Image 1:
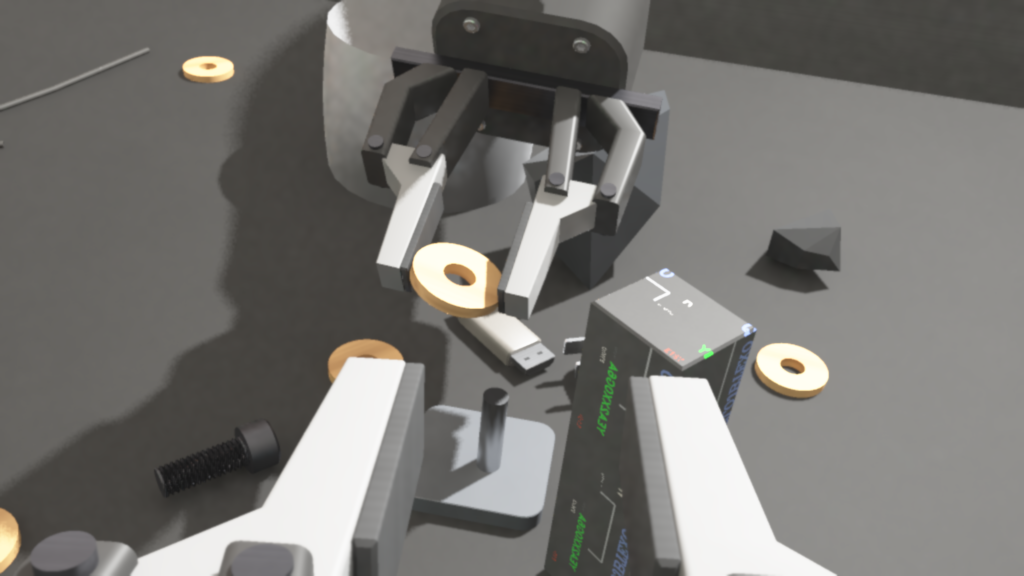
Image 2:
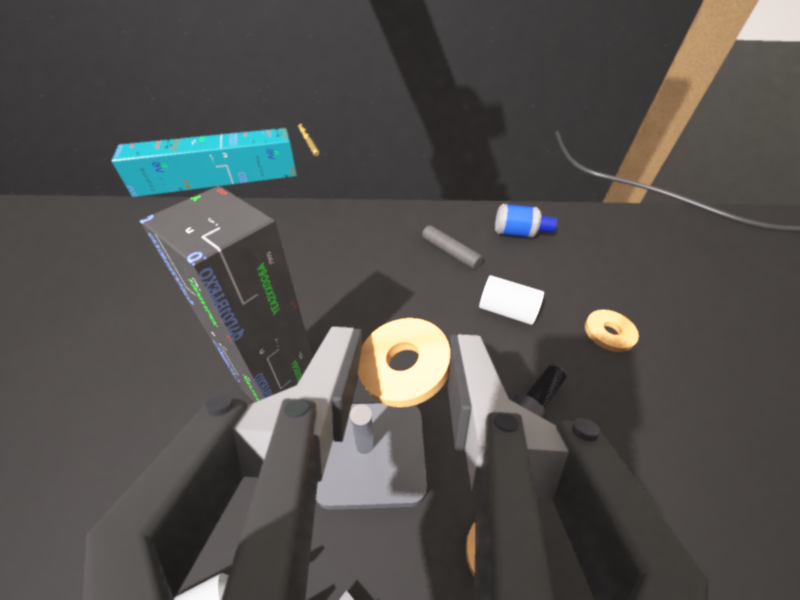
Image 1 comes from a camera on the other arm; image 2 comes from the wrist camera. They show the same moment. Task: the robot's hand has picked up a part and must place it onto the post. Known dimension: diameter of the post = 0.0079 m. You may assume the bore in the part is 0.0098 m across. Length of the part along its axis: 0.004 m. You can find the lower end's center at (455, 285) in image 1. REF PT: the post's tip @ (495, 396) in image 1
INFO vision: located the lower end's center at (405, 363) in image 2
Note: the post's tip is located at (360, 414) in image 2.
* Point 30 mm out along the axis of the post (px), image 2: (355, 371)
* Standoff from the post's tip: 36.9 mm
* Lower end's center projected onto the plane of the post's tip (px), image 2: (401, 418)
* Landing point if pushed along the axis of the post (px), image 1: (448, 383)
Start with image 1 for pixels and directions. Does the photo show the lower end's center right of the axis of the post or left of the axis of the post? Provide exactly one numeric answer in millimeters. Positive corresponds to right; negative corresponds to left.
-14.5
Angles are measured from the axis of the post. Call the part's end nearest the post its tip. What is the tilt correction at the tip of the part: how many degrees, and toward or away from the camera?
2° toward the camera
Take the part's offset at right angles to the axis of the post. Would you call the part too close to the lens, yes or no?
No
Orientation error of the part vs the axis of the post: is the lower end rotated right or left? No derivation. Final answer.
Left
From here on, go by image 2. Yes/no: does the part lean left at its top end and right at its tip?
yes
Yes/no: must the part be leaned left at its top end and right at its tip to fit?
no
